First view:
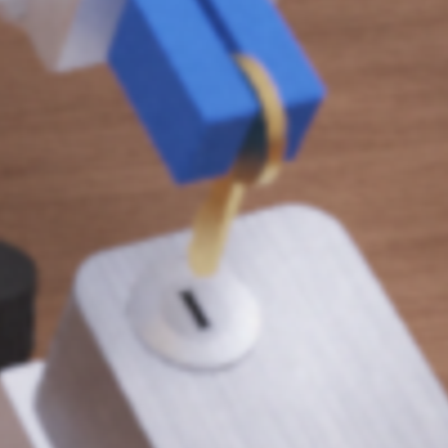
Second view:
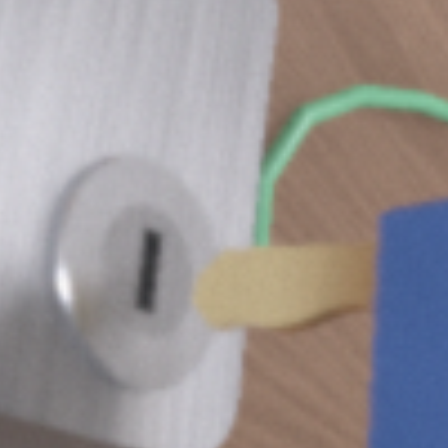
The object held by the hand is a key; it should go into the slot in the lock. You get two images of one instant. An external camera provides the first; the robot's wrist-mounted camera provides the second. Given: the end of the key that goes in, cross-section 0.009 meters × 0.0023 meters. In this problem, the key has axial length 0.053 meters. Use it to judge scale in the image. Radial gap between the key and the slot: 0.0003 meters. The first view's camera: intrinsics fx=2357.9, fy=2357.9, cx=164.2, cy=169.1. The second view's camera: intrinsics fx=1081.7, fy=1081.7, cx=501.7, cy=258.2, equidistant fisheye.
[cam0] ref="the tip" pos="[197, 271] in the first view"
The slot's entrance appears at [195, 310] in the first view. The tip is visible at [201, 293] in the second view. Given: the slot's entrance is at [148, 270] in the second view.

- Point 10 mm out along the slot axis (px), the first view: [208, 280]
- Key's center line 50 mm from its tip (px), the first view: [253, 83]
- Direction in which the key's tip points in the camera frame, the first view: [-0.19, 0.70, 0.69]
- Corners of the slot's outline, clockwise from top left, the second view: [144, 225], [162, 234], [152, 316], [134, 308]
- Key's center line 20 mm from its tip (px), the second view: [357, 291]
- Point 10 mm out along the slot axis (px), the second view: [216, 258]
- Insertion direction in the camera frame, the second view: [-0.90, 0.14, 0.41]
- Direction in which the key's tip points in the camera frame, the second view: [-0.90, 0.02, 0.44]
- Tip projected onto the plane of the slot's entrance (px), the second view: [146, 302]
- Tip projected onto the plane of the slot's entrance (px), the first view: [186, 295]
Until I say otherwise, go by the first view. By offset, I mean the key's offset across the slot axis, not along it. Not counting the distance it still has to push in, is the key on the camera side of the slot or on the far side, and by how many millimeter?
On the far side, 2.4 mm.
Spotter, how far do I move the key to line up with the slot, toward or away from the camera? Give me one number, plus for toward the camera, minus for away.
+2.4 mm
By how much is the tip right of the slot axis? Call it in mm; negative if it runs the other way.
-2.7
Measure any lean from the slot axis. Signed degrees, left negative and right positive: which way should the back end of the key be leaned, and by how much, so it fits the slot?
+5°
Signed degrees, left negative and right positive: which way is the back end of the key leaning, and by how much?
-5°
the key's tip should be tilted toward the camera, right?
no
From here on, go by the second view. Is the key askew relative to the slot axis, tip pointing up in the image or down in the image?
Up
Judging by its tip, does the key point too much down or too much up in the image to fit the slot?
up
